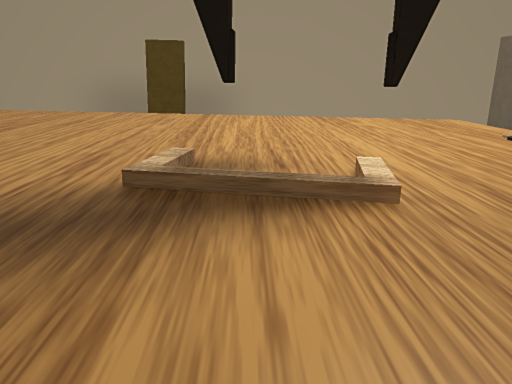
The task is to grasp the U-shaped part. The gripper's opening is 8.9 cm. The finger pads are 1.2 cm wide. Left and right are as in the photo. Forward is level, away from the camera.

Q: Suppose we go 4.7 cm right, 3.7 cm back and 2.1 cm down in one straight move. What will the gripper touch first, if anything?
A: Nothing
